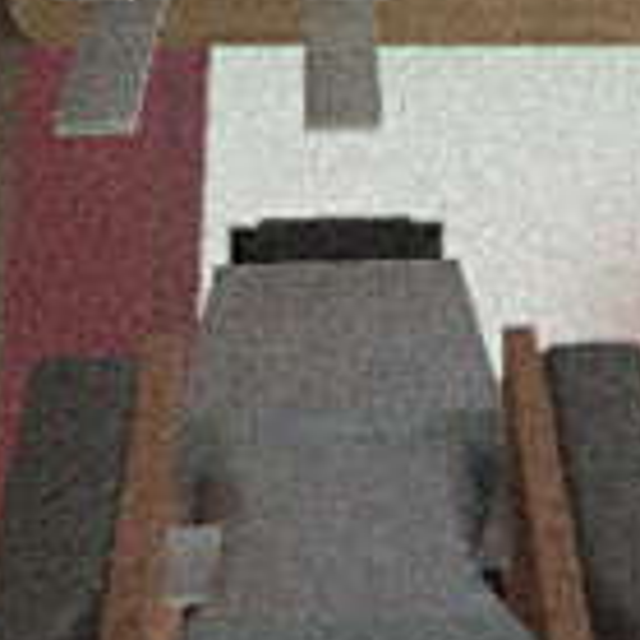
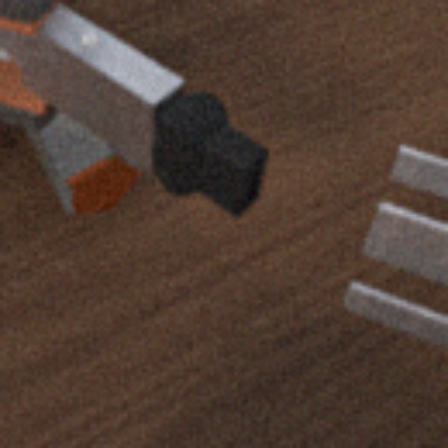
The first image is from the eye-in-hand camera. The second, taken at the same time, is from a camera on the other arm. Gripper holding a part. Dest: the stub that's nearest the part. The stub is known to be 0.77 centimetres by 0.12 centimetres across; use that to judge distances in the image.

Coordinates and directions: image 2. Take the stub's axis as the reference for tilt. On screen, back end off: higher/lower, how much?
Higher, 13°
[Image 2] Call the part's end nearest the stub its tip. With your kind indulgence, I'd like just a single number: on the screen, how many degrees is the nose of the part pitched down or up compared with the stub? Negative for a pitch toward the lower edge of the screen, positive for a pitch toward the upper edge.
-13°
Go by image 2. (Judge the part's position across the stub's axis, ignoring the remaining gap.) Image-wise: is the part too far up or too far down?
Too far down
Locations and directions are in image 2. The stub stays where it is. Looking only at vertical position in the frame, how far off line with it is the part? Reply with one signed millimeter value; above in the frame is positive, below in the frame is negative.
-1.8 mm
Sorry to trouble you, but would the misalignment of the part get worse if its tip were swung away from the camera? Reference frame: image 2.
No
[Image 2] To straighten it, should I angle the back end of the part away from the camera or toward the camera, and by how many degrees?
Toward the camera, 10 degrees
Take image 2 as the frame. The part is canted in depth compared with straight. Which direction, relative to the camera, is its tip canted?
Toward the camera
